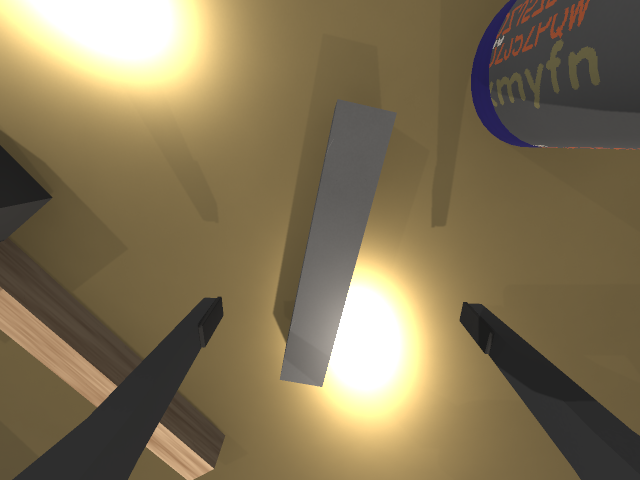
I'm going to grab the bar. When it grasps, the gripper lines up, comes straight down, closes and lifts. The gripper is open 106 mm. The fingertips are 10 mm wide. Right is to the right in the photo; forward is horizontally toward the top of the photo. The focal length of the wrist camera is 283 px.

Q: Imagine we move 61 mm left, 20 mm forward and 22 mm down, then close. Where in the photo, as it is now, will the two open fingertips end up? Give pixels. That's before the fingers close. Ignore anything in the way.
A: (112, 247) and (324, 251)

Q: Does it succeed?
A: No

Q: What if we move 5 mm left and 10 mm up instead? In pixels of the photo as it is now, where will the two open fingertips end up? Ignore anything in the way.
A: (201, 319) and (459, 324)

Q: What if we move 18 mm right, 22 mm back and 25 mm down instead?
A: (275, 315) and (467, 320)

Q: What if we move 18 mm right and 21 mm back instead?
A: (266, 344) and (492, 349)

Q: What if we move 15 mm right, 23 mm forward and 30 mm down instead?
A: (266, 236) and (470, 241)

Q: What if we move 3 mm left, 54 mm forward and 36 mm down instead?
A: (229, 173) and (439, 177)
